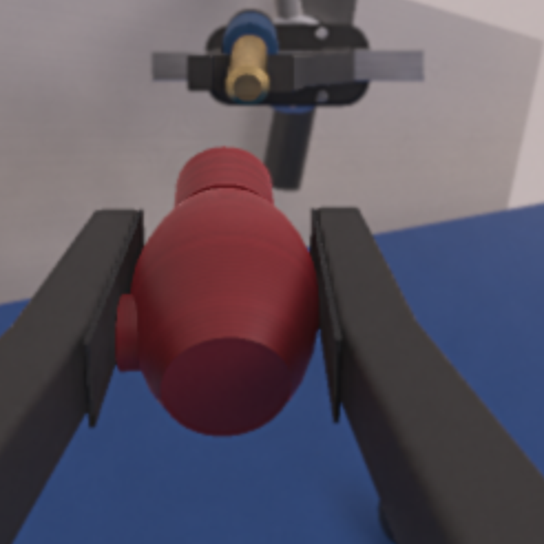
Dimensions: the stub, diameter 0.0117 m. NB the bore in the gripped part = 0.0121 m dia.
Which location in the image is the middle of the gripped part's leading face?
(224, 187)
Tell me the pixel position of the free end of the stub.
(247, 87)
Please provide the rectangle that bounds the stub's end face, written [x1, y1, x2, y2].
[233, 73, 261, 100]
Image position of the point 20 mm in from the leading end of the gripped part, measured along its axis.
(224, 258)
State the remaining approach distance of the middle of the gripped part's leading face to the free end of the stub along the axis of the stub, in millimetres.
Unclear when looking along the axis: probably 45 to 64 mm. A look from the side would help.
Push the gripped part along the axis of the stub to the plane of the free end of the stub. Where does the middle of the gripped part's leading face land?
(235, 97)
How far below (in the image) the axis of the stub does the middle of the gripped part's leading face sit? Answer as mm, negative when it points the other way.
2.8
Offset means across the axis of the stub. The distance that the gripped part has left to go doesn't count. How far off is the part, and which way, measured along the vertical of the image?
2.8 mm toward the bottom
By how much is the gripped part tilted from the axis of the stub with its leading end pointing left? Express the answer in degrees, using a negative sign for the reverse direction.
3
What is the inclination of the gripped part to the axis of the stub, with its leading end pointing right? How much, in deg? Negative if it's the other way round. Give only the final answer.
-3
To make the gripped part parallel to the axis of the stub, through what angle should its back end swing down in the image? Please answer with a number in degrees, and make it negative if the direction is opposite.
-8
